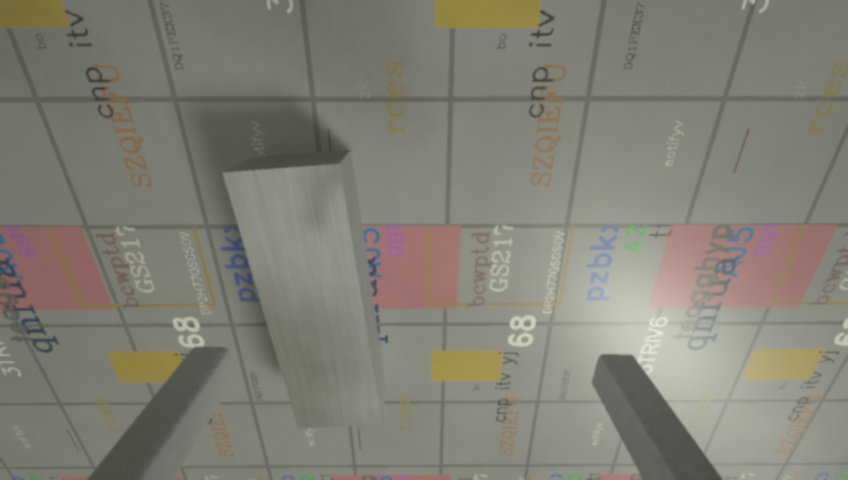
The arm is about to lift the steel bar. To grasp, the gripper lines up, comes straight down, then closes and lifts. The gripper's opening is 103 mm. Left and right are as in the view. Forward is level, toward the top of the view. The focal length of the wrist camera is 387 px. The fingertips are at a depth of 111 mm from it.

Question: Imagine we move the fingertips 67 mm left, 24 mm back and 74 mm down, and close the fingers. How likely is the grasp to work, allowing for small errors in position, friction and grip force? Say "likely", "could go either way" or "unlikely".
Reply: likely

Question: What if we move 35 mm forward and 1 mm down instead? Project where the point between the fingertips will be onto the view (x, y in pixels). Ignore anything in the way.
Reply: (413, 254)
